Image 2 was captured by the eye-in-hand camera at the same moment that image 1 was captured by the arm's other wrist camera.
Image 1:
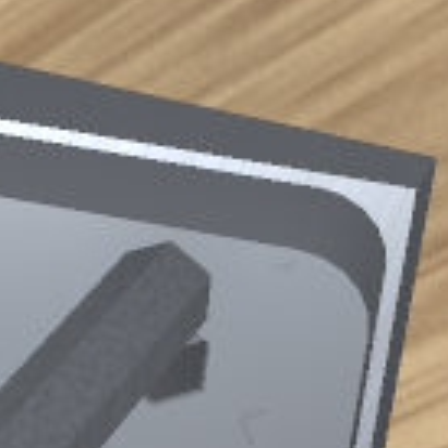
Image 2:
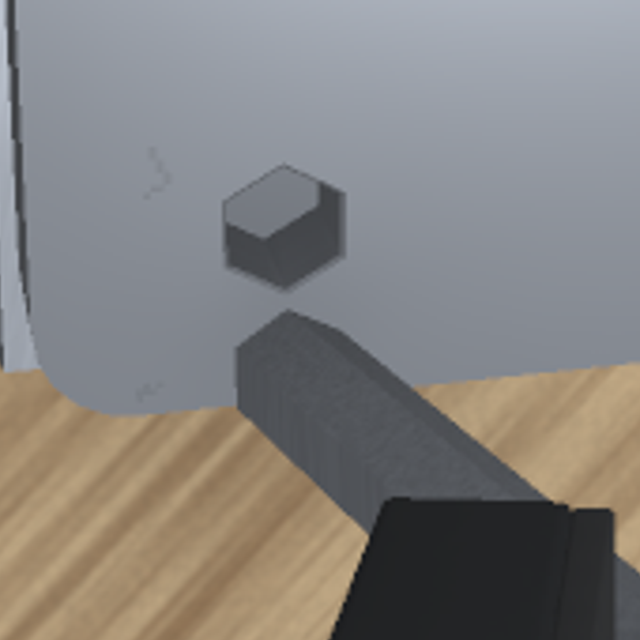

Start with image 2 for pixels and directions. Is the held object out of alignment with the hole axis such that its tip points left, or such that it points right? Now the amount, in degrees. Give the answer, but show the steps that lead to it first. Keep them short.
Tip at (286, 366)
10 mm back along its center line: (352, 424)
If it were straight, that would be at (315, 441)
The difference has a component of 39.8 px right
At about 19.65 px/mm, that's 39.8 / 19.65 = 2.0 mm
Its rear end leans asin(2.0 / 10) = 12° that way, so its tip points left
=> left, 12 deg
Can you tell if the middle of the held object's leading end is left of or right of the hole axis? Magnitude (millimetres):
left, 2.8 mm
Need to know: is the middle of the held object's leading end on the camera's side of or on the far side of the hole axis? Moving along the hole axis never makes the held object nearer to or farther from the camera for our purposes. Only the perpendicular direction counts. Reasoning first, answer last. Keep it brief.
Image 2: tip at (286, 366), hole at (284, 230)
Image 1: tip at (169, 282), hole at (158, 358)
Let g be the gap along the axis, d the offset away from image 2's camera, and s the offset to the right in image 2
s ≈ -2.8 mm
In image 2 it looks 7.0 mm out along the axis: 0.38 g + 0.93 d + 0.02 s = 7.0
In image 1 it looks -5.0 mm out along the axis: 0.5 g - 0.73 d + 0.47 s = -5.0
Solving: g = 2.3 mm, d = 6.6 mm
=> far side
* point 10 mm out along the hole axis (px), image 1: (129, 427)
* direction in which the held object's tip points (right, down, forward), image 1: [0.51, -0.43, 0.75]
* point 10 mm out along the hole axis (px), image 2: (314, 295)
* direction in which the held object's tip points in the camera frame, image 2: [-0.52, -0.20, 0.83]
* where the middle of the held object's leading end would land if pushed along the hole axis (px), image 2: (280, 351)
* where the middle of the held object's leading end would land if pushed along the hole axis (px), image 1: (175, 268)
